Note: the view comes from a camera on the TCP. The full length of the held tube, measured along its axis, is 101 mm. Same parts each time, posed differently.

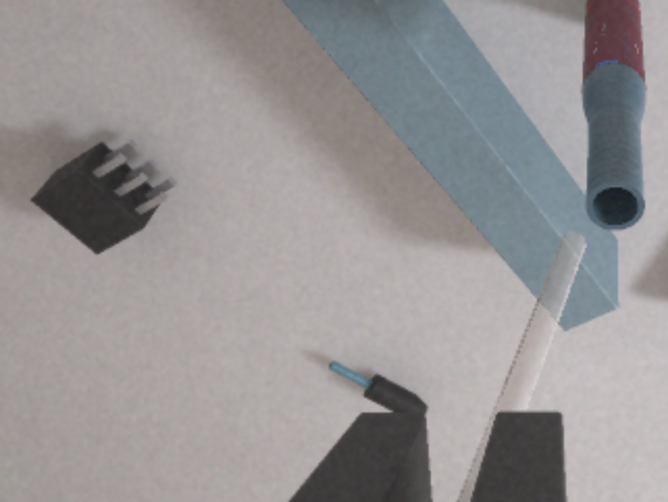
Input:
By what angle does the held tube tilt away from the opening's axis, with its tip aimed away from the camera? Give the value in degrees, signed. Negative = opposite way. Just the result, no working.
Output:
-1
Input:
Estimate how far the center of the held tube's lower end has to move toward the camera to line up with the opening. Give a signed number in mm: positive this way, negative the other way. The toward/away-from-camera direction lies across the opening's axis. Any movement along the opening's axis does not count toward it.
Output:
0
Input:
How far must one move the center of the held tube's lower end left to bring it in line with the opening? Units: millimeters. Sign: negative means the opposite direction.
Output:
-8
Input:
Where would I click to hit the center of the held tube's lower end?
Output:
(573, 242)

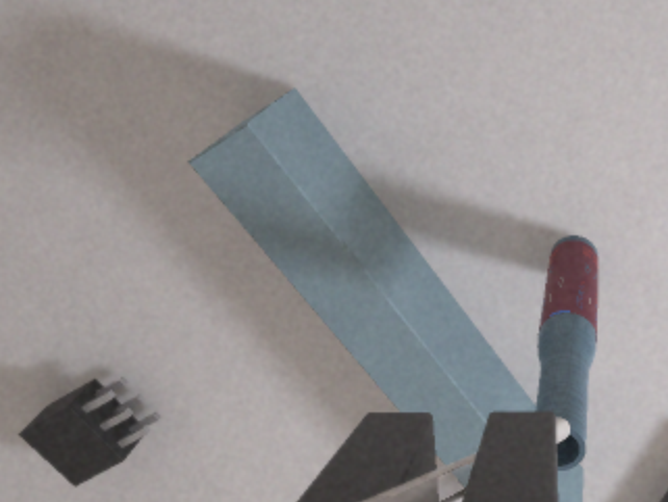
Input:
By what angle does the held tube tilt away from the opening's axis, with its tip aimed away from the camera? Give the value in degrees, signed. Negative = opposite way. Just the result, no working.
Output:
29
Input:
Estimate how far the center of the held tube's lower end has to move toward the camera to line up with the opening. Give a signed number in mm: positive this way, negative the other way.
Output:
-6
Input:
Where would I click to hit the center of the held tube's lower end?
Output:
(559, 429)

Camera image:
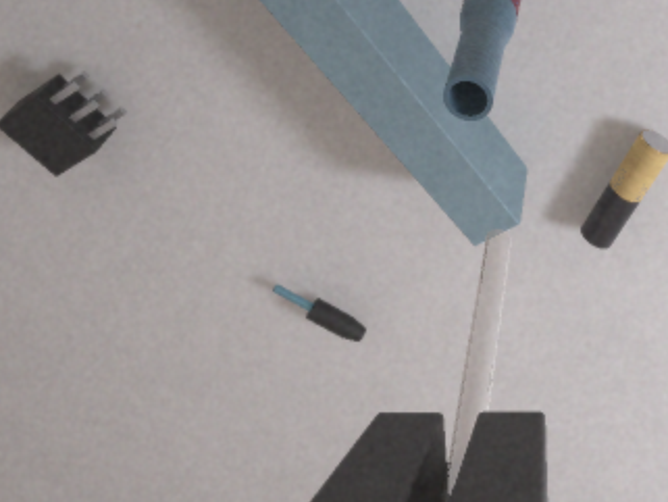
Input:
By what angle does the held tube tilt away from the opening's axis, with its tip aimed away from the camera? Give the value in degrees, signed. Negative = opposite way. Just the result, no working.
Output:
0
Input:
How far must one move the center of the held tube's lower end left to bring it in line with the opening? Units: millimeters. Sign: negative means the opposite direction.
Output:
12
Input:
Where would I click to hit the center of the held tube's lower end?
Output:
(498, 239)

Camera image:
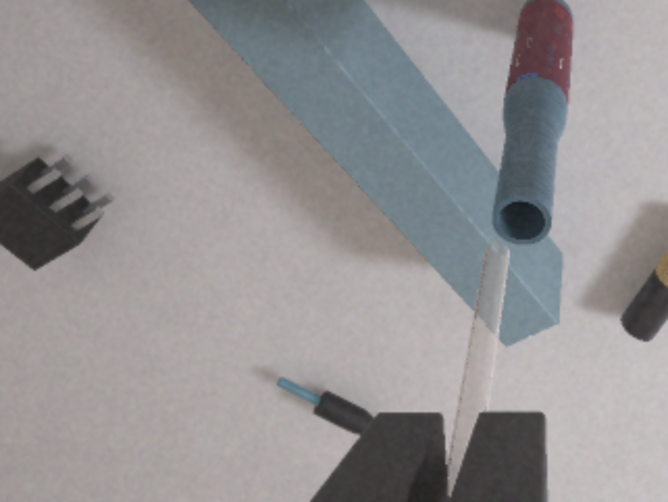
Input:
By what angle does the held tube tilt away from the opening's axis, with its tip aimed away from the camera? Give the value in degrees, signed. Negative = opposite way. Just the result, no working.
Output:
2
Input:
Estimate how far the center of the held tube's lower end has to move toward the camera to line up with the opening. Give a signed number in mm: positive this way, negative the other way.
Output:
3
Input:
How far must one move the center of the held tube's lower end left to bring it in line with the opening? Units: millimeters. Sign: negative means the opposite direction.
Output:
-4
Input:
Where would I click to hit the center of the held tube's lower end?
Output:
(497, 251)

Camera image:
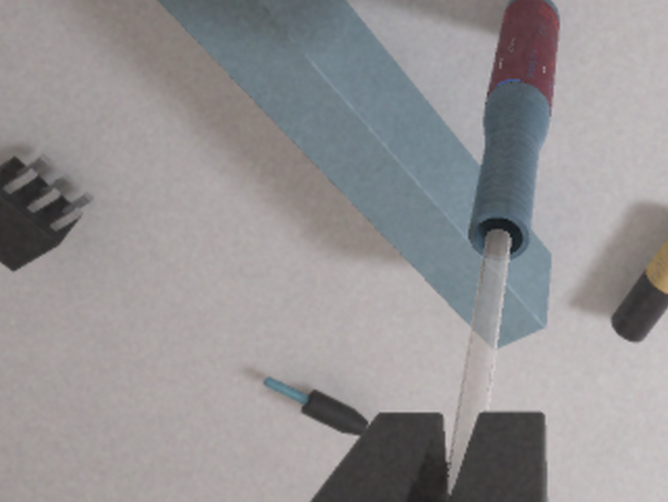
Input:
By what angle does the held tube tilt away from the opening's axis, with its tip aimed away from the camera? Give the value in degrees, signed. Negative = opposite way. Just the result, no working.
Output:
0
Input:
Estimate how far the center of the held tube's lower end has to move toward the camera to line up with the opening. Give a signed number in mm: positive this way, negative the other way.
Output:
0
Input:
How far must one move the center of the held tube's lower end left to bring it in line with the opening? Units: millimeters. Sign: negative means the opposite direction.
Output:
0
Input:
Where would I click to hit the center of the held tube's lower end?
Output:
(498, 239)

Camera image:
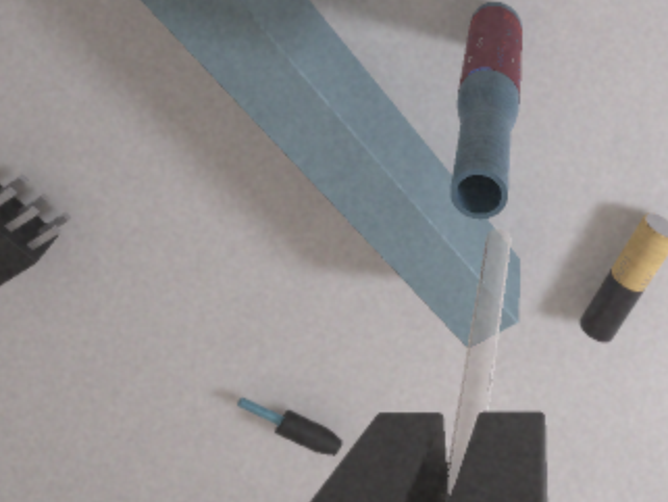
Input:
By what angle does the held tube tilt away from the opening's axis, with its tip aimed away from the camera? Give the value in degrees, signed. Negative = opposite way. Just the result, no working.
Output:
-5
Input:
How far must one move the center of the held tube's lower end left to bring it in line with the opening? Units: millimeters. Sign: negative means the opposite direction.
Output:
5
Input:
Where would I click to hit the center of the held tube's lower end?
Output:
(498, 239)
